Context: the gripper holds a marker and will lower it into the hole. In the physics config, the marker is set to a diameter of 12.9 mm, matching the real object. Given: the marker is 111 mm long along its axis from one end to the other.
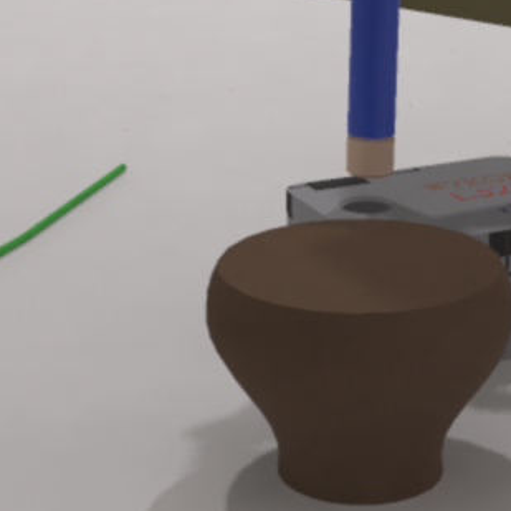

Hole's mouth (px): (366, 204)
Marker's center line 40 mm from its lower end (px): (374, 27)
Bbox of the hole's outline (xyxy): [341, 197, 391, 212]
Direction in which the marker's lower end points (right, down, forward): [-0.01, 0.98, 0.22]
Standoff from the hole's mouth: 8.3 mm
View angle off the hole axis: 73°
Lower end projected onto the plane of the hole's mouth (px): (369, 203)
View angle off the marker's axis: 77°
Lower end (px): (369, 173)
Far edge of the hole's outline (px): (366, 197)
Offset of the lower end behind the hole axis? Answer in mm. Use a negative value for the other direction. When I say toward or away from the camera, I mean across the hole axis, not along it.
1.2
